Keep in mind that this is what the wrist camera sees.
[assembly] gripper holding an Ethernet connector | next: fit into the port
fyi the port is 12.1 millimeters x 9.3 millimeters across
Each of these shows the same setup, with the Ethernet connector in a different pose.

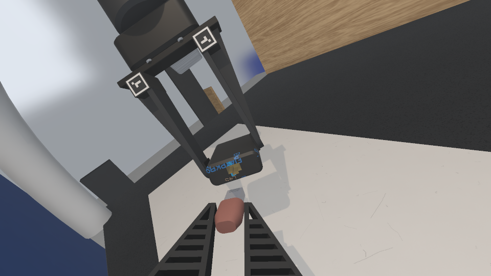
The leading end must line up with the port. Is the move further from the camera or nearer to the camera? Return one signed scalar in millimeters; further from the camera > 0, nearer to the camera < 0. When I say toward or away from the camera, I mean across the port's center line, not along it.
-6.5
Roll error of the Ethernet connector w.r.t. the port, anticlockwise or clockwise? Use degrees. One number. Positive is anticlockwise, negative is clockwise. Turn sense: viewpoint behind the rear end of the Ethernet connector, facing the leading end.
-1
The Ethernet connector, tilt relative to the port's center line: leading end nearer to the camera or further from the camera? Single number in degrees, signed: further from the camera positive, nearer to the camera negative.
-4
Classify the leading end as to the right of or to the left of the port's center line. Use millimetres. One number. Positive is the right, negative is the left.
3.7
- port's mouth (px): (233, 168)

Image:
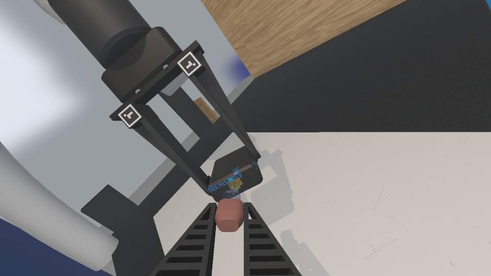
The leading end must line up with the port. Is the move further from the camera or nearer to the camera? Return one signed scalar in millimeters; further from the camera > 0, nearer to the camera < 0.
5.7
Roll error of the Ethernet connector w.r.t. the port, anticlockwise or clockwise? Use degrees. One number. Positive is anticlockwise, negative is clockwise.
-26
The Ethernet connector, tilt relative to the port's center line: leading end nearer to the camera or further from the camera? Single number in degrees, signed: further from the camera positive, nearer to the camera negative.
0
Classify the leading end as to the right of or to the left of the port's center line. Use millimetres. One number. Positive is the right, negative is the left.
-2.3
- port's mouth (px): (235, 183)

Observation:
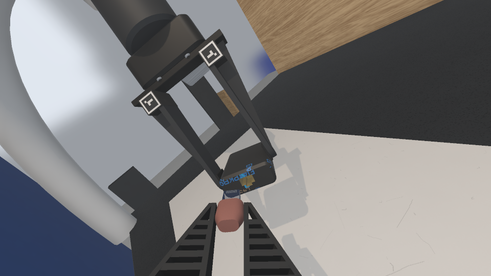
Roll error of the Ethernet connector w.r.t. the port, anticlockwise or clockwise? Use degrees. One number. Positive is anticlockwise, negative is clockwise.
-18
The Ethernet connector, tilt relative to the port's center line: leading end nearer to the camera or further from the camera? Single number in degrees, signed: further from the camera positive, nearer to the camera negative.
2
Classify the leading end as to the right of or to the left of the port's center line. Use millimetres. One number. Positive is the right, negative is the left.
-9.7
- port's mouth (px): (246, 180)
